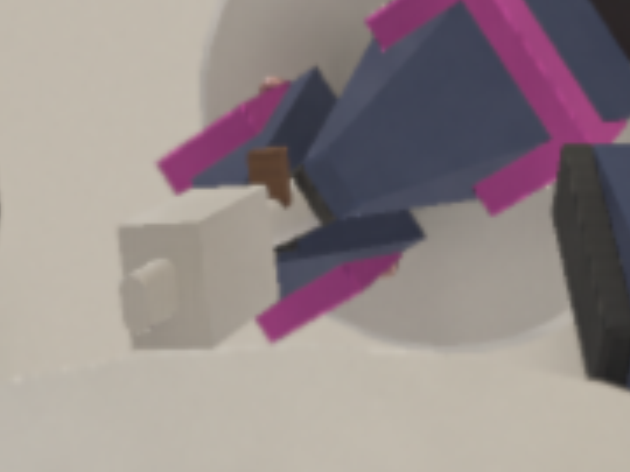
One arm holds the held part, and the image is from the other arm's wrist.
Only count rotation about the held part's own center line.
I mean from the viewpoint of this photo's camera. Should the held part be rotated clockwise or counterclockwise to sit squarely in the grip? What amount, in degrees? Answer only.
27° counterclockwise
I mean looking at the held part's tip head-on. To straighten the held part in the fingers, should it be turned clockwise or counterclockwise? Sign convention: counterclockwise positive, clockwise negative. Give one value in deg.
27
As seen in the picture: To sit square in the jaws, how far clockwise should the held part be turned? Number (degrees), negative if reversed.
-27
